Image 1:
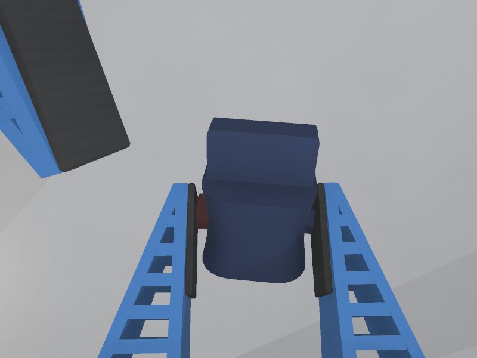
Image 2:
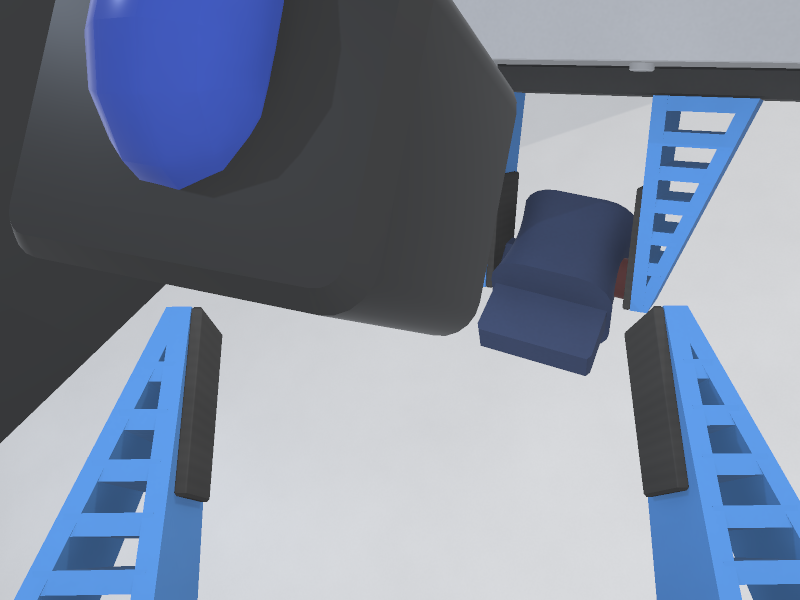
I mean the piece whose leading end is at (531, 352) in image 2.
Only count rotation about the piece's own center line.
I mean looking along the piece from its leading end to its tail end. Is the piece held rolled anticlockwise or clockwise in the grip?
Clockwise
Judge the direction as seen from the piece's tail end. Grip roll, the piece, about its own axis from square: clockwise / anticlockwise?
Anticlockwise
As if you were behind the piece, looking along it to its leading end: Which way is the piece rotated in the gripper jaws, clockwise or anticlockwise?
Anticlockwise
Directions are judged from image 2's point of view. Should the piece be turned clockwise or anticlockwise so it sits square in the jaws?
Anticlockwise
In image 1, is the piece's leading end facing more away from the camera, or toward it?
Toward
